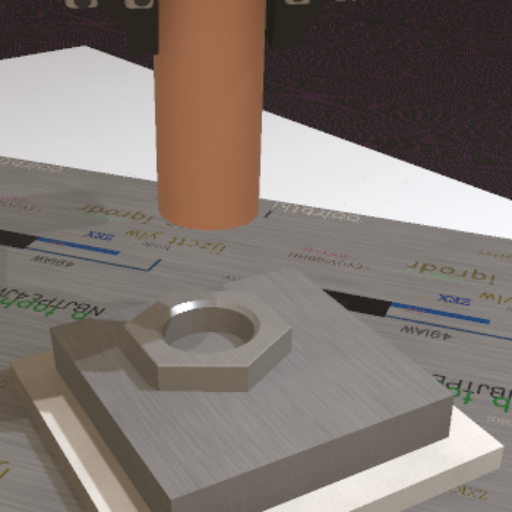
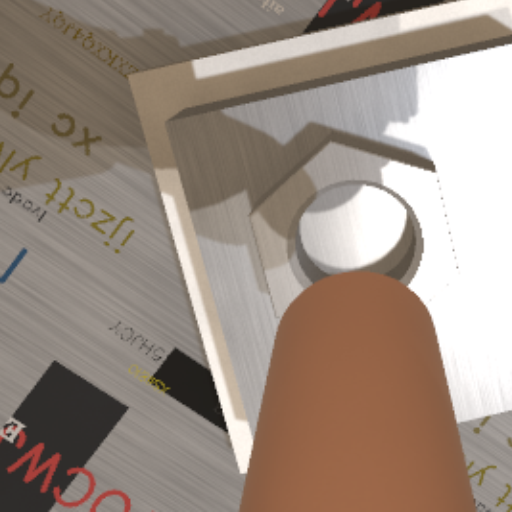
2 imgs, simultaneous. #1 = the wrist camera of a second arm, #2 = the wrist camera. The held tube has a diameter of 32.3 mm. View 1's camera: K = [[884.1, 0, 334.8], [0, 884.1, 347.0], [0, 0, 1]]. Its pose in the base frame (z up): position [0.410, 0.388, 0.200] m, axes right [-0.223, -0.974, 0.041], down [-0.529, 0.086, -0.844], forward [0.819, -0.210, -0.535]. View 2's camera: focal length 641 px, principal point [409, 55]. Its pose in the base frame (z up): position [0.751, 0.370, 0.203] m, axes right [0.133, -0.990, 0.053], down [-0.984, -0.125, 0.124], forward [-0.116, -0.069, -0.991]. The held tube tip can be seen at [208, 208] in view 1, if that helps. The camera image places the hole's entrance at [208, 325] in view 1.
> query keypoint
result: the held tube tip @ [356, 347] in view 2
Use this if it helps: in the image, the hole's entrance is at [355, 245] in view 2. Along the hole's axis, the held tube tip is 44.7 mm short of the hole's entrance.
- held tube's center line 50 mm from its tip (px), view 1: [209, 51]
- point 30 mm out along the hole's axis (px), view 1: [204, 248]
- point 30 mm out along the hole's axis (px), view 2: [351, 302]
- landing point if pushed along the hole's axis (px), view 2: [361, 251]
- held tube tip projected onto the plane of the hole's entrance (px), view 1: [213, 326]
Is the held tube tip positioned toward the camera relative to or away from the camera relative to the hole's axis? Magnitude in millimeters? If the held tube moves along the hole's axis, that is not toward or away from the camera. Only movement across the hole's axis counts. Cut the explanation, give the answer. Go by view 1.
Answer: toward, 1.3 mm
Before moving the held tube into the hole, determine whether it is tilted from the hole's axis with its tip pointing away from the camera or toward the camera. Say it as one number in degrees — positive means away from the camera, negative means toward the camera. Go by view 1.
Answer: 0
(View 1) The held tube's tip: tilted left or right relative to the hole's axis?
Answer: left
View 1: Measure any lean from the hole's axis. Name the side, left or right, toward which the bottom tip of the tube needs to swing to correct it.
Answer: right
